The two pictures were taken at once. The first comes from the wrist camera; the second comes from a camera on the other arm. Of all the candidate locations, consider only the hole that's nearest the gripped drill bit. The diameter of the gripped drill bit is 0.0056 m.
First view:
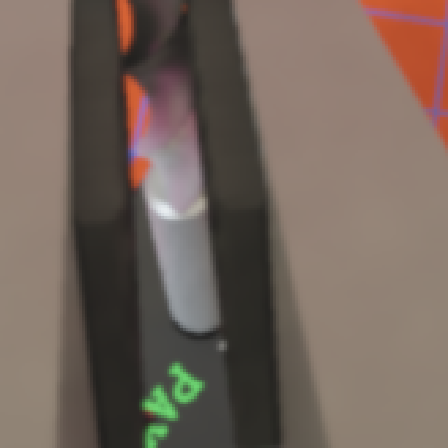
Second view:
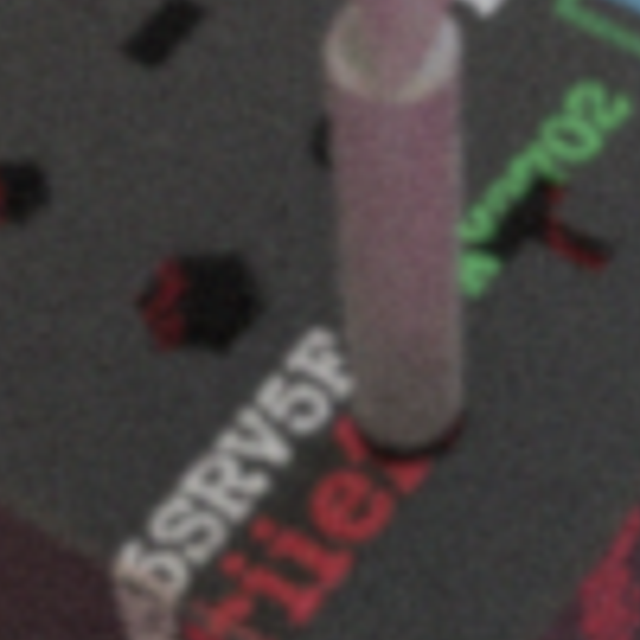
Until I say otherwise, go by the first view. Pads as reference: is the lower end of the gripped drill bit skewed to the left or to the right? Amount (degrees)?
2 degrees right

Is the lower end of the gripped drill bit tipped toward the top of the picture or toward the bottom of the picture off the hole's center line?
down

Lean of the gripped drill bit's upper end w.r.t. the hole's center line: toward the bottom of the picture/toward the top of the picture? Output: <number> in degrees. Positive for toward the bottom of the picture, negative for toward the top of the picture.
-4

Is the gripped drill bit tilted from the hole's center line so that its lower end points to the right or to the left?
right
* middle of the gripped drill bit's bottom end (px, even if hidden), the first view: [200, 303]
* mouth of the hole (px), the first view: [201, 307]
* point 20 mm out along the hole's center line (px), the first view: [197, 252]
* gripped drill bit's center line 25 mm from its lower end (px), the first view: [183, 209]
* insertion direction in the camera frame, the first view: [0.01, 0.41, 0.91]
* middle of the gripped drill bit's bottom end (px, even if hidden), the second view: [406, 401]
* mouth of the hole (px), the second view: [406, 417]
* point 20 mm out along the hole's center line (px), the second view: [380, 177]
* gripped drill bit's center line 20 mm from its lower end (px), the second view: [398, 183]
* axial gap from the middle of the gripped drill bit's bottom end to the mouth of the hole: 1.4 mm
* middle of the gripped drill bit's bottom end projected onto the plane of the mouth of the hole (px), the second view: [408, 416]
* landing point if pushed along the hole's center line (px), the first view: [200, 307]

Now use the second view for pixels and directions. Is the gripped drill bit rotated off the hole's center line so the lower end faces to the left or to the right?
left

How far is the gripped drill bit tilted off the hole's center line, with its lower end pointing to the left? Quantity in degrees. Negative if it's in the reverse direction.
2

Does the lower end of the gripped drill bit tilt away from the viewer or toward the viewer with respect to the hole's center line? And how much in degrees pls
4 degrees away
